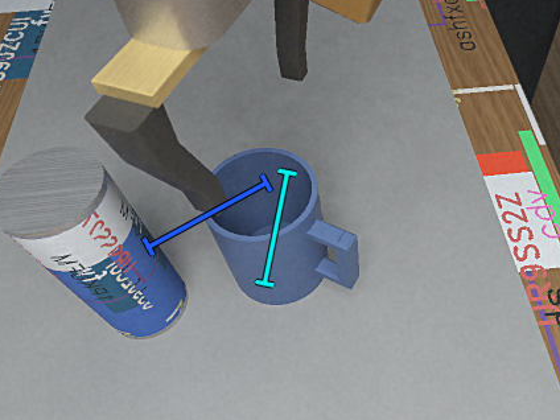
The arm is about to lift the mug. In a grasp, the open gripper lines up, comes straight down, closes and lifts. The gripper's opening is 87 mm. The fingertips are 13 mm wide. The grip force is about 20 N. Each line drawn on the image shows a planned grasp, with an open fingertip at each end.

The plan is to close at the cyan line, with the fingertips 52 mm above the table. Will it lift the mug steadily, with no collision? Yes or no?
Yes
